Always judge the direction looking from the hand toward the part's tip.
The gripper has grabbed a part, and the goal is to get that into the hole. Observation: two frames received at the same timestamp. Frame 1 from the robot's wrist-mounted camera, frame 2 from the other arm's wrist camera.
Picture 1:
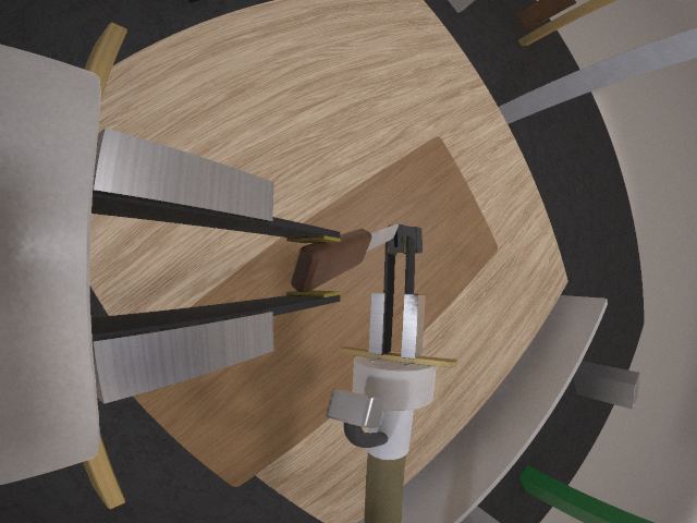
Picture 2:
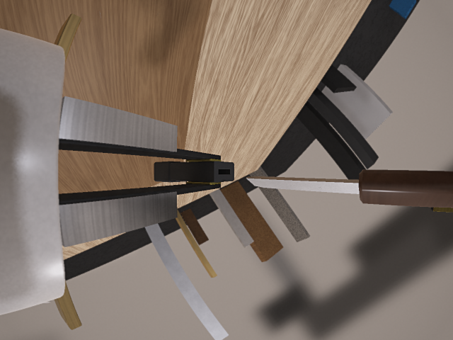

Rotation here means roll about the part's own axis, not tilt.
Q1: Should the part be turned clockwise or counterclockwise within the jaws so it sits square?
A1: counterclockwise
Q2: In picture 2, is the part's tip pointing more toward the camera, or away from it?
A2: away
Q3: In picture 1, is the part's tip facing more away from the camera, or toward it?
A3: away
